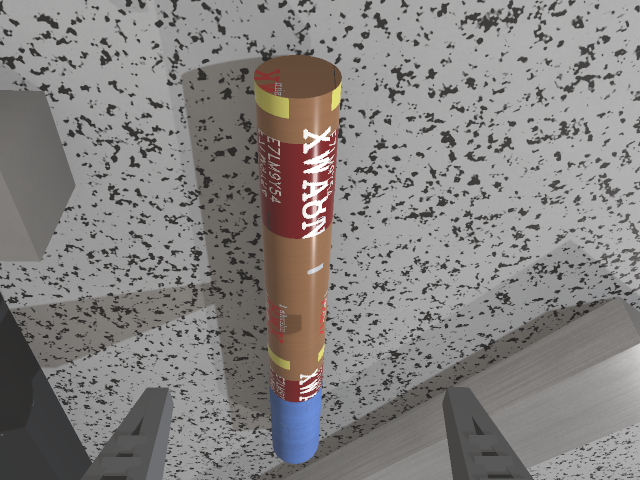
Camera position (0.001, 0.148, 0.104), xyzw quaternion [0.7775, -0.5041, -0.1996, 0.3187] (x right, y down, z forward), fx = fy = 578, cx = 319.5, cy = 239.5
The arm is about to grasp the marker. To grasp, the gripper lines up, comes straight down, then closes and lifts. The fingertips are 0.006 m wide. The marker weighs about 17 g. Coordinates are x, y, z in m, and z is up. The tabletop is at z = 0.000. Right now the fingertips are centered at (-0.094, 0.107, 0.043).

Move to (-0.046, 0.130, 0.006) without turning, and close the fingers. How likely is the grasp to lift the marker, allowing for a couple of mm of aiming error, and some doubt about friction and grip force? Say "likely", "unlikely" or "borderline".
borderline

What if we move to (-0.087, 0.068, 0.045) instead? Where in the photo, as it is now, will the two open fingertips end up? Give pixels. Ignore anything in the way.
(359, 429) and (619, 428)

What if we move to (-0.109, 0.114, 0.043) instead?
(121, 422) and (379, 422)

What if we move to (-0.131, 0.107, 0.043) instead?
(132, 470) and (360, 470)
